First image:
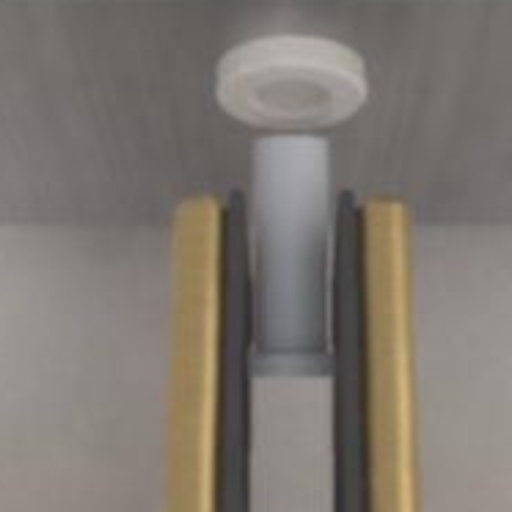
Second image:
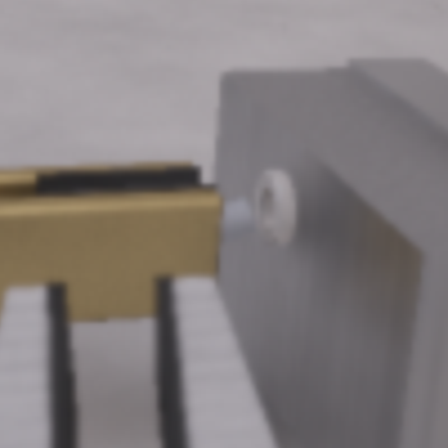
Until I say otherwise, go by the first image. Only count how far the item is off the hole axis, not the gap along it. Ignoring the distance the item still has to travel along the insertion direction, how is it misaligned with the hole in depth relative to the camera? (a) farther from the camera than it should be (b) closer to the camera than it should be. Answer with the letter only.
a
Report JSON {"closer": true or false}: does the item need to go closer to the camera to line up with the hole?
{"closer": true}
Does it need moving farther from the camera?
No.
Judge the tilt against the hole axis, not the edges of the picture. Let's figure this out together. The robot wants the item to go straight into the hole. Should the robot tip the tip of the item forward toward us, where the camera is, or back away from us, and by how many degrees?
Back away from us, 17 degrees.
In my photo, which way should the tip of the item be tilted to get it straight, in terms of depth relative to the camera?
Away from the camera
